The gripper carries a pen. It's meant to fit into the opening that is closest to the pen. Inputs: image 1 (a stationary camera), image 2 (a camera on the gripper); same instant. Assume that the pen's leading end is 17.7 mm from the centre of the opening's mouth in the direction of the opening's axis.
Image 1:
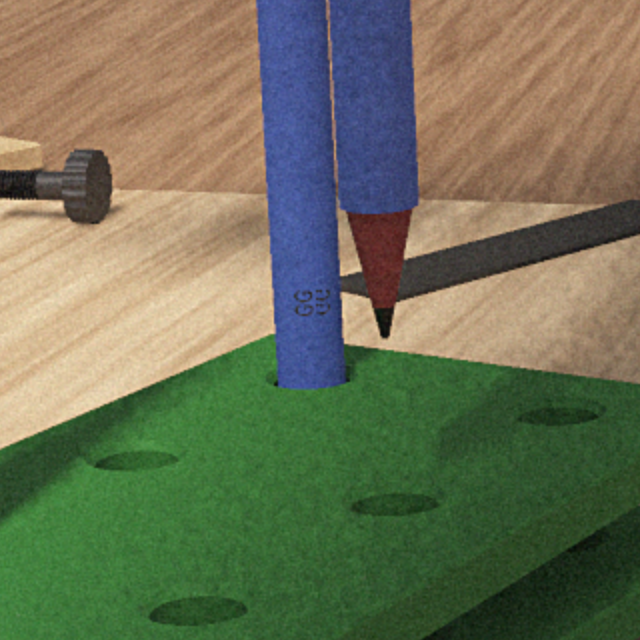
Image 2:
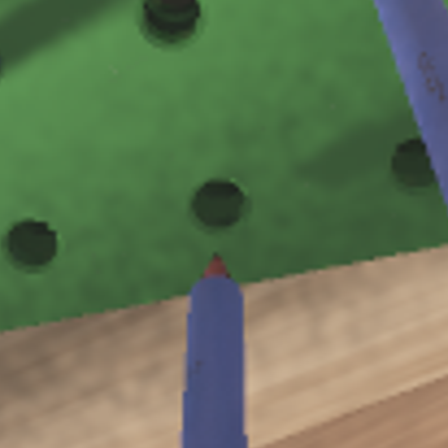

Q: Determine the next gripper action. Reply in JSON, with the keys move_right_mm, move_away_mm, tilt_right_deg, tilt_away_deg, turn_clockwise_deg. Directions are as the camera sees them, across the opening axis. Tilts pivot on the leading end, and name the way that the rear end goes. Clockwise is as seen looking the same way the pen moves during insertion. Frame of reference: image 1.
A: {"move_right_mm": 0.2, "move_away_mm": 0.2, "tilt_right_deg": 0, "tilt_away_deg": 0, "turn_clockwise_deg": 0}
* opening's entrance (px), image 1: [394, 498]
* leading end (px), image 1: [385, 337]
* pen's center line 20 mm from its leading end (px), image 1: [376, 149]
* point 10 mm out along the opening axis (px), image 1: [390, 407]
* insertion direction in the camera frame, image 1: [0.04, 0.96, 0.26]
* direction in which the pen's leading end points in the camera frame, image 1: [0.04, 0.96, 0.26]
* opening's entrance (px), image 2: [219, 206]
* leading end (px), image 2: [216, 255]
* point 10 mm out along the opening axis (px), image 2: [218, 233]
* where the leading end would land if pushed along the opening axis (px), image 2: [217, 206]
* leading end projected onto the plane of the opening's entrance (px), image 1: [392, 499]
